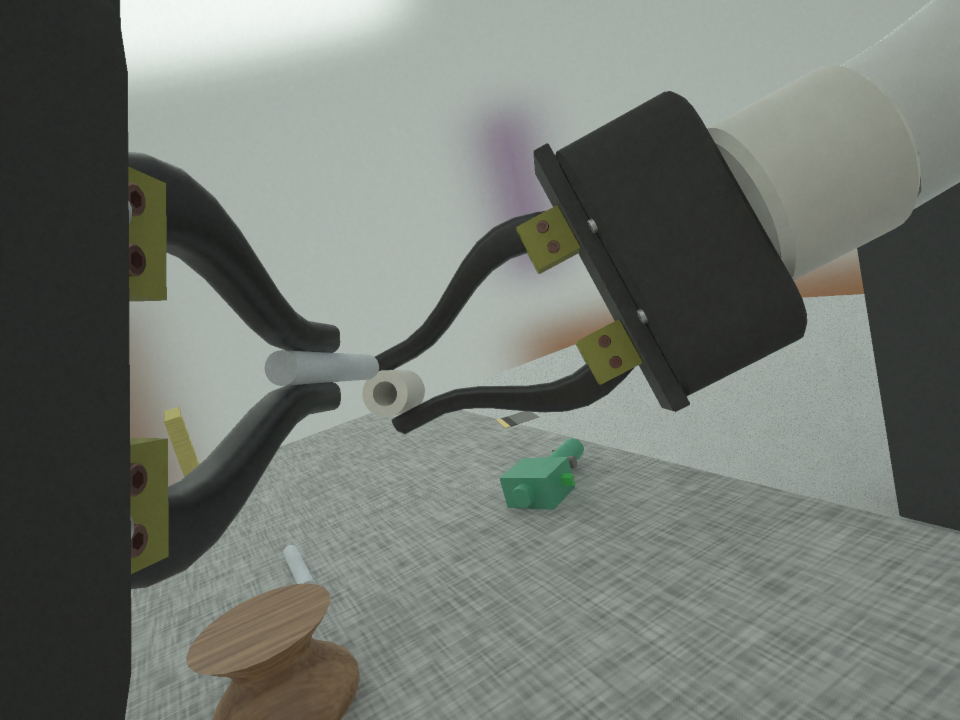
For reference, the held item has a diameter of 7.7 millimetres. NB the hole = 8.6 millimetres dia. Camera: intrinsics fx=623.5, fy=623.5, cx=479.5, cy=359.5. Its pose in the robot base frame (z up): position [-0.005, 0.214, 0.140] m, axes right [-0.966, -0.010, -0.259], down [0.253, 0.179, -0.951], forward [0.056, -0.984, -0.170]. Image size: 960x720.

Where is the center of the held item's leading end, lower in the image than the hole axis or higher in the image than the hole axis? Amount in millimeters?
higher, 9.0 mm

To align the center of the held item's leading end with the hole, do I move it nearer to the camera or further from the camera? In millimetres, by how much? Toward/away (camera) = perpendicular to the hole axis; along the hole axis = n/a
further, 2.0 mm

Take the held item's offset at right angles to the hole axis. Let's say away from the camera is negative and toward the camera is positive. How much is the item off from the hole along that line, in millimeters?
+2.0 mm

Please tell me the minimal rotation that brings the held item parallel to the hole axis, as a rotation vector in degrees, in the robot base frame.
[0, 0, 0]

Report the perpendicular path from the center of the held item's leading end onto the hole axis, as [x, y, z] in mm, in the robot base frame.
[3.5, 1.5, -8.4]

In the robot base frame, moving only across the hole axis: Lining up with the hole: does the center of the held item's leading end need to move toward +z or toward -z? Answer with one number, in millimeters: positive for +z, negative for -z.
-8.4

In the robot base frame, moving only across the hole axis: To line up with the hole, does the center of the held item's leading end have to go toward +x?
yes

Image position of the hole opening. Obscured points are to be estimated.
[384, 393]

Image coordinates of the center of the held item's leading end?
[366, 367]

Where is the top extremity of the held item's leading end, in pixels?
[365, 354]

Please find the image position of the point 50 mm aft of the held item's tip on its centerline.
[293, 367]

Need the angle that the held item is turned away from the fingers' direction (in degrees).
0°

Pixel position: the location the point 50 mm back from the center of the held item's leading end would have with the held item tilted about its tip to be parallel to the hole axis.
[293, 367]

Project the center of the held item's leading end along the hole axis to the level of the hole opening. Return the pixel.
[388, 366]
